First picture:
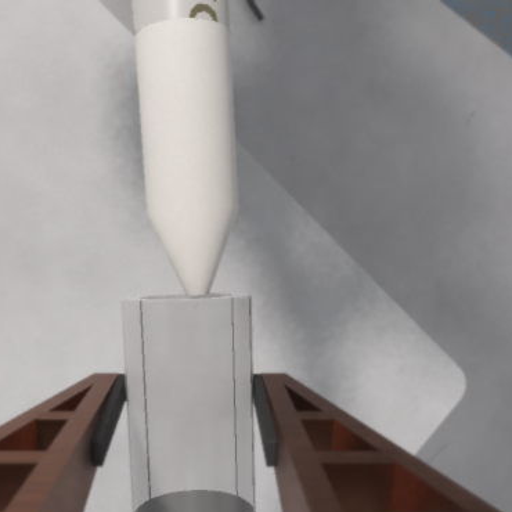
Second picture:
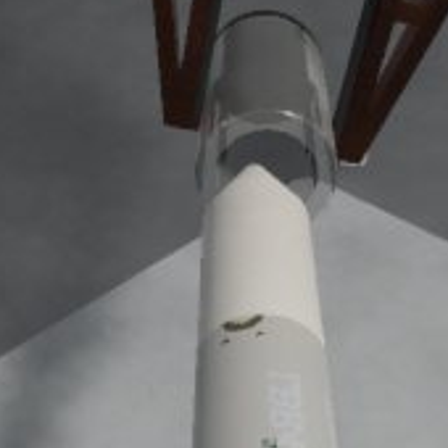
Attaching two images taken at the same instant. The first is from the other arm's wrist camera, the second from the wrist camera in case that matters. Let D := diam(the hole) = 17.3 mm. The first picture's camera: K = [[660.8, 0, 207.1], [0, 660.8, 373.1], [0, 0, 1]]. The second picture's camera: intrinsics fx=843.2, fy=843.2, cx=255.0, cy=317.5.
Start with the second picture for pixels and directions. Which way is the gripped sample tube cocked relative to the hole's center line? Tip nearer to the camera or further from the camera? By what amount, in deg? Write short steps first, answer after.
If it were straight, the gripped sample tube would be seen about 30° from end-on
It's seen about 32° from end-on
Its rear end leans 32 - 30 = 2° further from the camera, so its tip points nearer to the camera
So: 2° nearer
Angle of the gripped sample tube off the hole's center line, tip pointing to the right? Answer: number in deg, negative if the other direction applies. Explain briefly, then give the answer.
Tip at (254, 175)
50 mm back along its center line: (262, 390)
If it were straight, that would be at (253, 381)
The difference has a component of 8.0 px to the right
At about 8.06 px/mm, that's 8.0 / 8.06 = 1.0 mm
Its rear end leans asin(1.0 / 50) = 1° that way, so its tip points to the left
So: -1
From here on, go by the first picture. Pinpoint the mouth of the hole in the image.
(186, 296)
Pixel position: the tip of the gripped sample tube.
(197, 294)
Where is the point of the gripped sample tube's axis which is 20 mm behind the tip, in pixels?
(191, 184)
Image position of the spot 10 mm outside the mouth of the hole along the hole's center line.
(184, 241)
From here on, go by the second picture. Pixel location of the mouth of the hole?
(266, 176)
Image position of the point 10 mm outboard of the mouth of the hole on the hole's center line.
(267, 207)
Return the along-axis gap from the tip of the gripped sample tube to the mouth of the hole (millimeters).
0.2
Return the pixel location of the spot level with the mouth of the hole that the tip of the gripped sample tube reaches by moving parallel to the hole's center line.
(254, 174)
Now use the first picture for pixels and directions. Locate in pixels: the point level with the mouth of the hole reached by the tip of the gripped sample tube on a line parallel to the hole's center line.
(197, 296)
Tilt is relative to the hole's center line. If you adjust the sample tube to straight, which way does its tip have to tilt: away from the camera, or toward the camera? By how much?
Away from the camera, 2 degrees
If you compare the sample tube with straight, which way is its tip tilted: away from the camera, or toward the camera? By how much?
Toward the camera, 2 degrees
